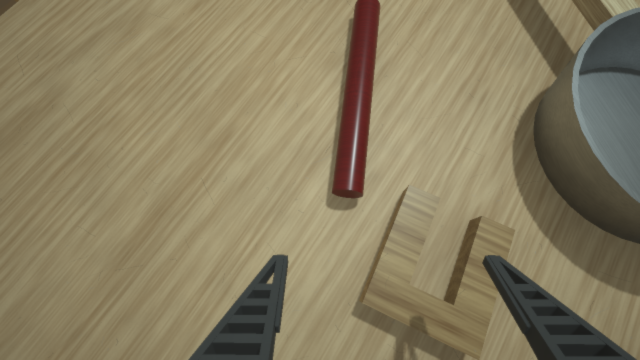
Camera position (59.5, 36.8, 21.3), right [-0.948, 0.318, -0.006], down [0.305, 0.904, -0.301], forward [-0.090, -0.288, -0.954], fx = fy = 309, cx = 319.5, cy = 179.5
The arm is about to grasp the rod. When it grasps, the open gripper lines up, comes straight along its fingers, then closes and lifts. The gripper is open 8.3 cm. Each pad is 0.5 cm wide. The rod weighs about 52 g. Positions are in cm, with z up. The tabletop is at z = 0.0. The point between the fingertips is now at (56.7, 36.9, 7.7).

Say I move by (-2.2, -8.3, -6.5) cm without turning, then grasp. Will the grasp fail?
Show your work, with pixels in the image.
Open fingertips: (294, 140) and (411, 140)
Their height above the table: 1.1 cm
Way in: clear.
The fingers overlap it by 1.8 cm from their tips.
Width at the pads: 2.1 cm
Once gripped, the pads press on it about 10° from head-on.
Weight: about 52 g
Center of mass: (358, 90)
The pads can hold that.
Answer: No

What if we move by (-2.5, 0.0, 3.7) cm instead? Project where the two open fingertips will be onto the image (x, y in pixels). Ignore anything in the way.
(352, 225) and (613, 226)

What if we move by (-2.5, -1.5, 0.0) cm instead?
(332, 208) and (518, 208)
